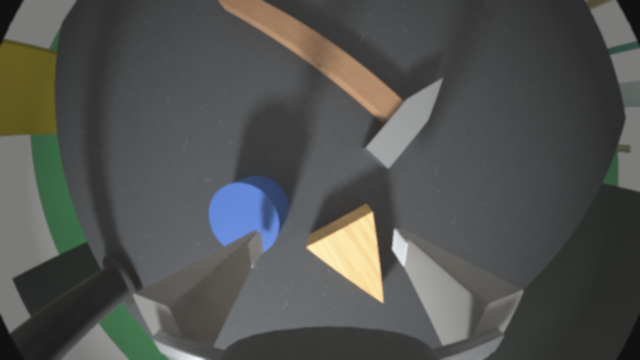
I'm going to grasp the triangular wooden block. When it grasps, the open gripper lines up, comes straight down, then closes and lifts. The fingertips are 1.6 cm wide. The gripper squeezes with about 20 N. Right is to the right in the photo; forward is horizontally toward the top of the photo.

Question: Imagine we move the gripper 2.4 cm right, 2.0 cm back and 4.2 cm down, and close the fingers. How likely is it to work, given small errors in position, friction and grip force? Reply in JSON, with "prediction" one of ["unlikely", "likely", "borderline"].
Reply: {"prediction": "likely"}

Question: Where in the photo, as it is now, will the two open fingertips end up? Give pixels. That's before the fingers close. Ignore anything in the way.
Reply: (302, 243) and (402, 240)

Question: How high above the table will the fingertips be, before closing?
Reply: 0.8 cm

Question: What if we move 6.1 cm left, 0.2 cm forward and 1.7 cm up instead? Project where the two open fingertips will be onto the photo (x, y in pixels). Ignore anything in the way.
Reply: (178, 239) and (303, 249)

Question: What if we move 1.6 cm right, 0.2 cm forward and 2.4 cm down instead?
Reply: (290, 227) and (404, 224)

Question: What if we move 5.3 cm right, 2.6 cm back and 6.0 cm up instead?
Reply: (341, 335) and (491, 306)

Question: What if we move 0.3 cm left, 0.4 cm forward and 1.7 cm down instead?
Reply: (264, 227) and (383, 226)

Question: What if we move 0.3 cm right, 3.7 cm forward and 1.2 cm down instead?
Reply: (267, 186) and (395, 184)

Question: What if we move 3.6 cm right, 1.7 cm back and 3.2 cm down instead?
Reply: (316, 245) and (418, 240)

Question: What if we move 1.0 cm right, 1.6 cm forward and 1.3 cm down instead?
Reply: (279, 214) and (403, 211)

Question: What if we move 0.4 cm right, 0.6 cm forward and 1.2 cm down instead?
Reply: (271, 226) and (394, 224)
